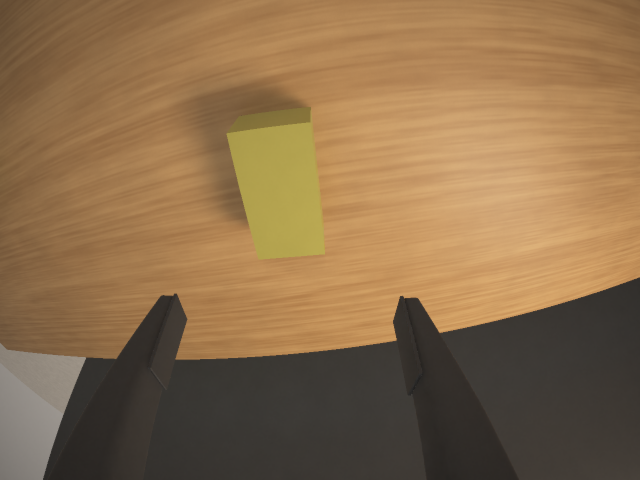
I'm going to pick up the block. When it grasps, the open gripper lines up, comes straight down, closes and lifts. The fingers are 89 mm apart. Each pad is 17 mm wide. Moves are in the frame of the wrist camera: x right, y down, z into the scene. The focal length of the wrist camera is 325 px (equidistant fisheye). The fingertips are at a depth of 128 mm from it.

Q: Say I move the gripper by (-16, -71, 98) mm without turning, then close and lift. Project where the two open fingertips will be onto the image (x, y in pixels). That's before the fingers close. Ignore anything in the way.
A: (217, 180) and (341, 179)

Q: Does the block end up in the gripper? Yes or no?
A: Yes

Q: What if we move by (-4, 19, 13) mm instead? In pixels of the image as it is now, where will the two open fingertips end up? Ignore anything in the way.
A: (188, 340) and (378, 343)

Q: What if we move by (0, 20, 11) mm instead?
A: (194, 344) and (389, 347)

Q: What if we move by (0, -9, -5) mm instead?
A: (176, 286) and (400, 288)

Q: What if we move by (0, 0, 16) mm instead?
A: (196, 299) and (388, 301)

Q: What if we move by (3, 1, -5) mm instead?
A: (185, 311) and (406, 312)

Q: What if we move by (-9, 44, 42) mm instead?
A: (203, 365) and (360, 369)

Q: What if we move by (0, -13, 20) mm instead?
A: (198, 272) and (387, 273)

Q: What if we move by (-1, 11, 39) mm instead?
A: (211, 312) and (377, 313)
